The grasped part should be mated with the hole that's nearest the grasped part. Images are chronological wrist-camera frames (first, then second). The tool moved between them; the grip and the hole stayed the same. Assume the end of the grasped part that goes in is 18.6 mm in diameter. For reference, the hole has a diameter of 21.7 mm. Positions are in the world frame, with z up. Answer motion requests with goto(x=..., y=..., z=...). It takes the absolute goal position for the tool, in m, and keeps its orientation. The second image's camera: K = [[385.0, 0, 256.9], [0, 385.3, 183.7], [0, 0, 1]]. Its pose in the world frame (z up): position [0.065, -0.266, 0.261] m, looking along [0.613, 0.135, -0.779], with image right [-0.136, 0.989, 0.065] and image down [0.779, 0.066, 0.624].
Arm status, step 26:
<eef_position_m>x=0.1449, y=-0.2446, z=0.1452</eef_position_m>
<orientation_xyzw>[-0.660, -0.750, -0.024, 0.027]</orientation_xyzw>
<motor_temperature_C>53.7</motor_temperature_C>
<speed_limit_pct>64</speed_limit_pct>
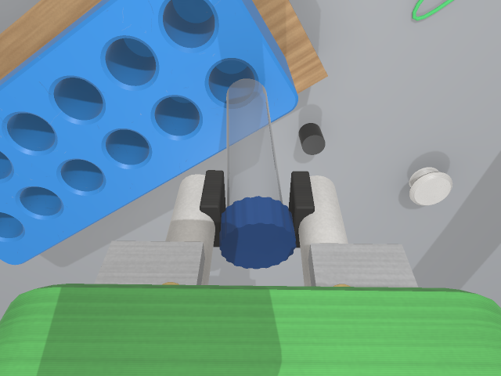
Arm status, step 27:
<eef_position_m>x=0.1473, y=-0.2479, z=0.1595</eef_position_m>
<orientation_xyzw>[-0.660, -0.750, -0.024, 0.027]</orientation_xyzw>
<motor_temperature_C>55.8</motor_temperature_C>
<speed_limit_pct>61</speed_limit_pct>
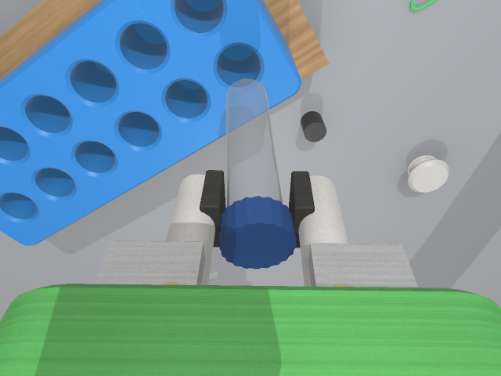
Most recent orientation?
[-0.660, -0.750, -0.024, 0.027]

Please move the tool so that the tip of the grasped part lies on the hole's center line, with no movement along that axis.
goto(x=0.1422, y=-0.2515, z=0.1595)

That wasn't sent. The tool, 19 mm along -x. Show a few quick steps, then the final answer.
Now at x=0.1473, y=-0.2479, z=0.1595
Move by x=-0.0190, y=0.0000, z=0.0000
x: 0.1473 - 0.0190 = 0.1283
y: -0.2479 + 0.0000 = -0.2479
z: 0.1595 + 0.0000 = 0.1595
=> goto(x=0.1283, y=-0.2479, z=0.1595)

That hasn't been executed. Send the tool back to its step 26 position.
goto(x=0.1449, y=-0.2446, z=0.1452)
